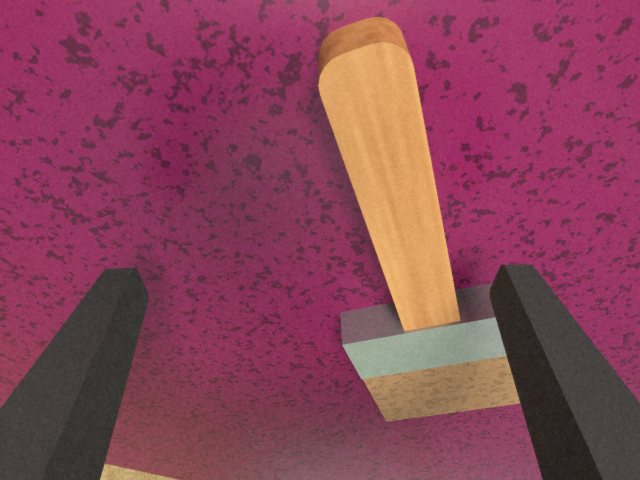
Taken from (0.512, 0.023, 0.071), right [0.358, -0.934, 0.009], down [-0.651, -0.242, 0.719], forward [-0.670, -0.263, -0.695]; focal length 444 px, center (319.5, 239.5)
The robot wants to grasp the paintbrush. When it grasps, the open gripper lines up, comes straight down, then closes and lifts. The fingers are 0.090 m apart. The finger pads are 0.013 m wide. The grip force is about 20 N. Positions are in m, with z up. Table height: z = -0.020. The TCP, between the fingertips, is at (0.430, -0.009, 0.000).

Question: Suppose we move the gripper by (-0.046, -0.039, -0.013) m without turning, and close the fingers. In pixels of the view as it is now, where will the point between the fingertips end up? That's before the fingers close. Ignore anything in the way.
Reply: (373, 349)

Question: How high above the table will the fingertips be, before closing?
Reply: 0.007 m

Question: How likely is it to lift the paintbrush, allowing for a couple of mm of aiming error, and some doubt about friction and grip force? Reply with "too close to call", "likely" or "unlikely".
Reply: unlikely
